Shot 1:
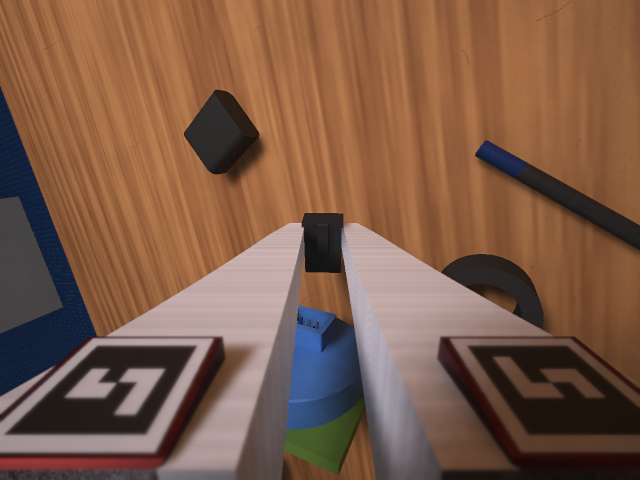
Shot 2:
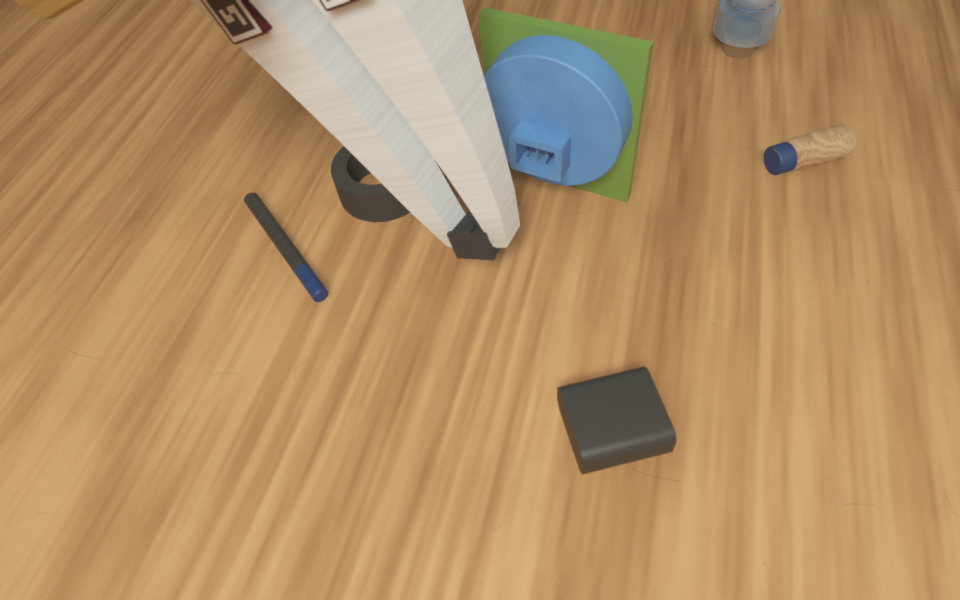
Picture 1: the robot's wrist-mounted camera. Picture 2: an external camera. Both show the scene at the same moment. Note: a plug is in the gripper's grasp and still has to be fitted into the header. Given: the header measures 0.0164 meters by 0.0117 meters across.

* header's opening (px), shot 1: (307, 318)
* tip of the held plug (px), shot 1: (323, 266)
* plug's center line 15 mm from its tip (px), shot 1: (323, 236)
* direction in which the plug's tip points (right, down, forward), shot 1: [0.01, 0.90, 0.44]
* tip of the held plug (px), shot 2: (500, 210)
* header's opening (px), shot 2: (535, 159)
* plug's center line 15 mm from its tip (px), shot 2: (481, 233)
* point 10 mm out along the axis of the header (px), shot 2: (524, 175)
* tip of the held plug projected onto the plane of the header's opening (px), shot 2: (525, 170)
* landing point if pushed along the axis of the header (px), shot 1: (323, 312)
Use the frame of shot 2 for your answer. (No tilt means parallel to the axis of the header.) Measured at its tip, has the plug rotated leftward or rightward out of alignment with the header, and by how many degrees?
Rightward, 5°
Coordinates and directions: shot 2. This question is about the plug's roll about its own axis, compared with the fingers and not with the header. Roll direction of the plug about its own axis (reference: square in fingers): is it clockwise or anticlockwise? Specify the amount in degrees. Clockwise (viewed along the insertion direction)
clockwise, 4 degrees
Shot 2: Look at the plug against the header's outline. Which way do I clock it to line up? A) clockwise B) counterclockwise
A
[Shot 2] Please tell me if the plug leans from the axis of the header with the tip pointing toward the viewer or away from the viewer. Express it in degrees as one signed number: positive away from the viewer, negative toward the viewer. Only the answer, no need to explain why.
5
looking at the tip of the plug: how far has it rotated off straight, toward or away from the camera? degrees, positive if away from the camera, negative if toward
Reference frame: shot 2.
+5°
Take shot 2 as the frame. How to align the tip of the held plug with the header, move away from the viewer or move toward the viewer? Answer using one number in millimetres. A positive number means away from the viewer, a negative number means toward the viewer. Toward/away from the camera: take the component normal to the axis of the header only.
-8.8
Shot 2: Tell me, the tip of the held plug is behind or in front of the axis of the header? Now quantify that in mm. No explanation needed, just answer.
behind, 8.8 mm
